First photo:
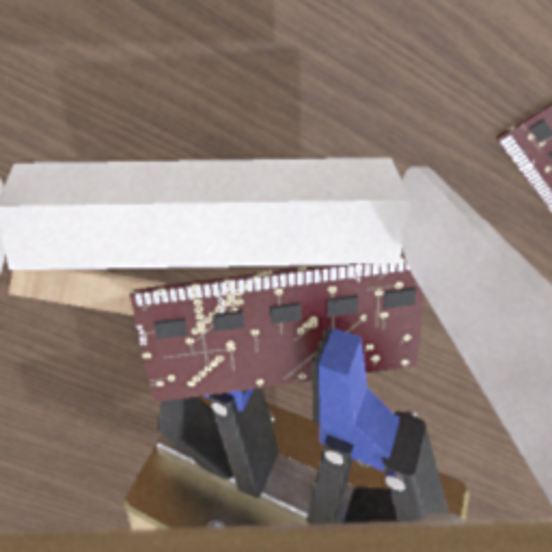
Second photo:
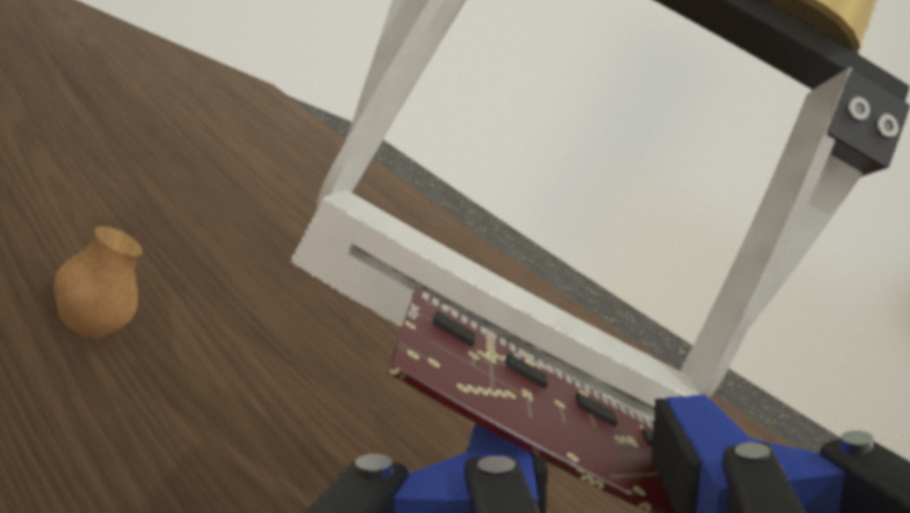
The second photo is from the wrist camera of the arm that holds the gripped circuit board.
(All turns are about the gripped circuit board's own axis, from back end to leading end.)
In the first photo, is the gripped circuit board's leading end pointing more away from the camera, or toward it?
toward
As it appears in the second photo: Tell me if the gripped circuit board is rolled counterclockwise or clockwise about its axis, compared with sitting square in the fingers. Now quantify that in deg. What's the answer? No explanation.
clockwise, 32°
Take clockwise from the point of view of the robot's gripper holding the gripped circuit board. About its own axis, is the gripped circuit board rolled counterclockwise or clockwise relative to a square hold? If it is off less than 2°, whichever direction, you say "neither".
clockwise
